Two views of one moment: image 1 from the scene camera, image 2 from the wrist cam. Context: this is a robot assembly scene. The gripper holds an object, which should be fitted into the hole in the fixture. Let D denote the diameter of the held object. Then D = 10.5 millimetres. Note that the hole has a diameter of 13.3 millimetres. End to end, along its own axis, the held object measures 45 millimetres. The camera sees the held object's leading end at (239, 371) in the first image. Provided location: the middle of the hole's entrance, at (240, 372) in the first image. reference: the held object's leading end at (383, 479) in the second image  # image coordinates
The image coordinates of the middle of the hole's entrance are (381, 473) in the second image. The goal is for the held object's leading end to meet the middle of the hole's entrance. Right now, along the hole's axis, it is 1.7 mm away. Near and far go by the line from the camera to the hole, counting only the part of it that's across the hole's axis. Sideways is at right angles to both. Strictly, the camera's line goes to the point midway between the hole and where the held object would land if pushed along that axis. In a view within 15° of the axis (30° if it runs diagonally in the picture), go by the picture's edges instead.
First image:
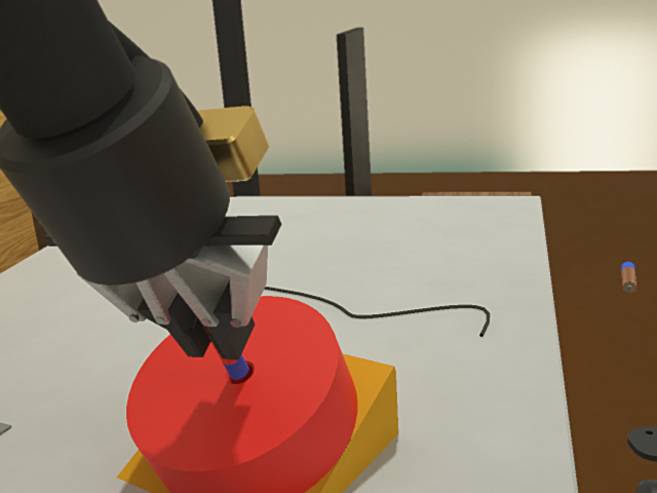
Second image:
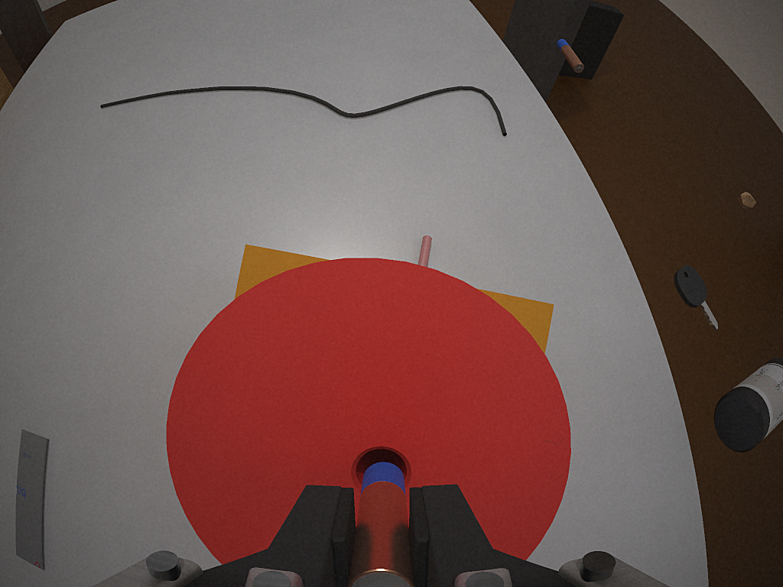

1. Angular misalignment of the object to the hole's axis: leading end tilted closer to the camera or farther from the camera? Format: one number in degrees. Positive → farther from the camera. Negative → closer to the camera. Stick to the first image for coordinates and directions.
0
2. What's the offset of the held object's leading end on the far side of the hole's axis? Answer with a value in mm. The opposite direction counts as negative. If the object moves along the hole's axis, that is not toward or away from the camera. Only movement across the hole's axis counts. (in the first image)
-1
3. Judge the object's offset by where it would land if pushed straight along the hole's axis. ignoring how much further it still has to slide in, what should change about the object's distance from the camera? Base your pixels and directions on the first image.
make it farther
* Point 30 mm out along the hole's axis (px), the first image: (218, 332)
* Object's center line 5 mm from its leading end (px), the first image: (235, 365)
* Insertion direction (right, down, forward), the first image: [0.27, 0.75, 0.60]
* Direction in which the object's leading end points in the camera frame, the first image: [0.27, 0.75, 0.60]
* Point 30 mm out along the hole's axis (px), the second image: (378, 537)
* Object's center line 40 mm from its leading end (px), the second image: (381, 579)
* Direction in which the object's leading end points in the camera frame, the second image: [0.00, 0.04, 1.00]
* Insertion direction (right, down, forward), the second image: [0.00, 0.04, 1.00]
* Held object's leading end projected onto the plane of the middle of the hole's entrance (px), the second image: (383, 476)
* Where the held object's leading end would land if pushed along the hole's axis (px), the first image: (240, 373)
